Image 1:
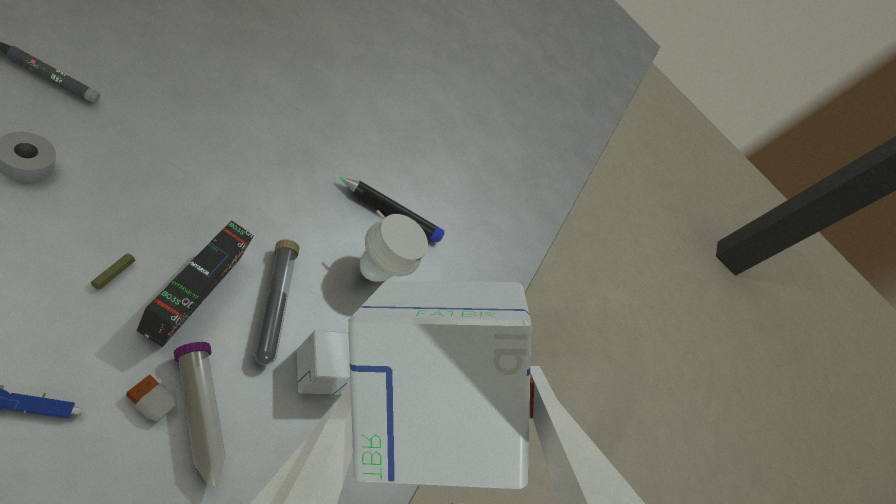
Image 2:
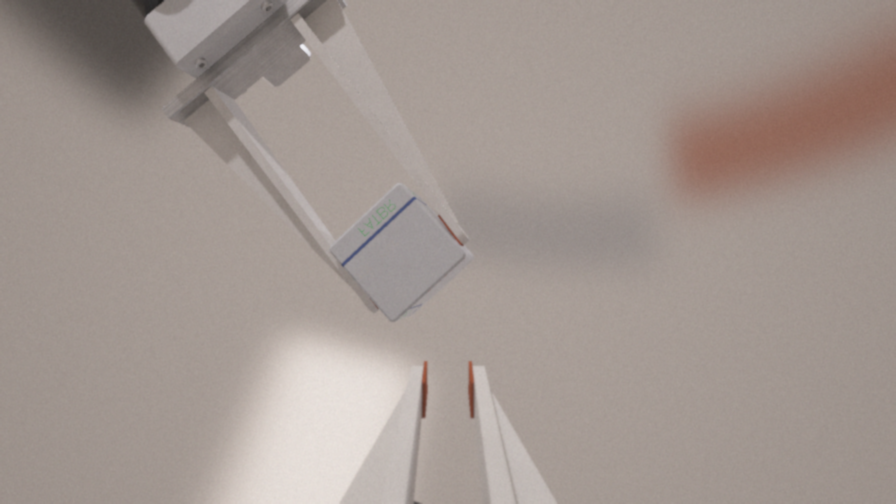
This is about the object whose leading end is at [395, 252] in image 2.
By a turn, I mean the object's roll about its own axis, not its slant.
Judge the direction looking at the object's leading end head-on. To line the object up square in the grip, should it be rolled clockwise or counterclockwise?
Clockwise
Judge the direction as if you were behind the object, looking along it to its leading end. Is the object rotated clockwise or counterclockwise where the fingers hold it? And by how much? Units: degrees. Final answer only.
Clockwise, 5°
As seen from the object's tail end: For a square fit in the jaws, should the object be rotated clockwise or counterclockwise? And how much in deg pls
Counterclockwise, 5°
